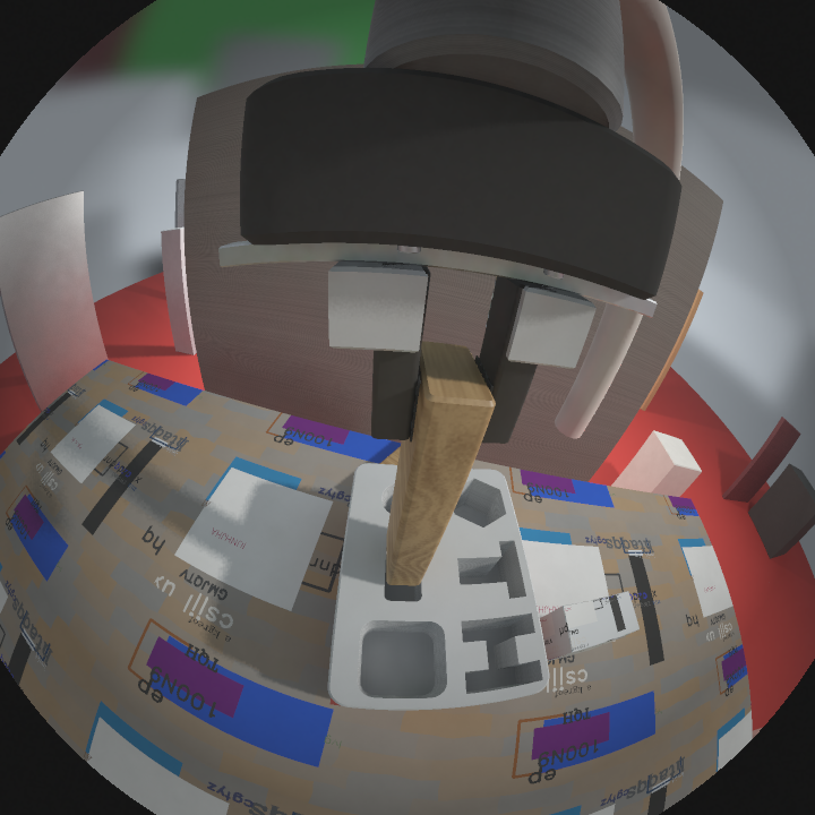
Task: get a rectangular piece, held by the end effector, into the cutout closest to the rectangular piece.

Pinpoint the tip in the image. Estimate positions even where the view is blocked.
(402, 558)

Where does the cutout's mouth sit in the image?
(403, 571)

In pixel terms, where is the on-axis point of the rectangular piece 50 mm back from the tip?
(414, 514)

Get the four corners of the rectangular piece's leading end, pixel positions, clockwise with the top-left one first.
(388, 533), (415, 534), (418, 584), (388, 583)

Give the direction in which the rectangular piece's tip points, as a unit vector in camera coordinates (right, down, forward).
[-0.13, 0.81, 0.58]

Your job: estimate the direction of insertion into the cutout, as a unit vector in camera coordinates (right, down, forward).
[-0.09, 0.80, 0.60]

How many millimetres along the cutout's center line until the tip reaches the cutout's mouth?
2 mm

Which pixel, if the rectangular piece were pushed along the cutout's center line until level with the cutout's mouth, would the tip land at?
(402, 559)

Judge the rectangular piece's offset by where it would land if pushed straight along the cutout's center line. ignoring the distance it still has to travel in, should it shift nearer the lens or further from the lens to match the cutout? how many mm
nearer the lens, 8 mm

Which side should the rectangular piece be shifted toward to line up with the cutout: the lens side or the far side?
the lens side

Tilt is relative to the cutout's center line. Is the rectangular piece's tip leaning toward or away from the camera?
It's leaning toward the camera.

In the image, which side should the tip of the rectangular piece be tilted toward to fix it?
Right

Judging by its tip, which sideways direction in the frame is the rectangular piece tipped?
Left

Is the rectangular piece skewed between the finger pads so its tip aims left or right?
left

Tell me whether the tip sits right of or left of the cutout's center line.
left
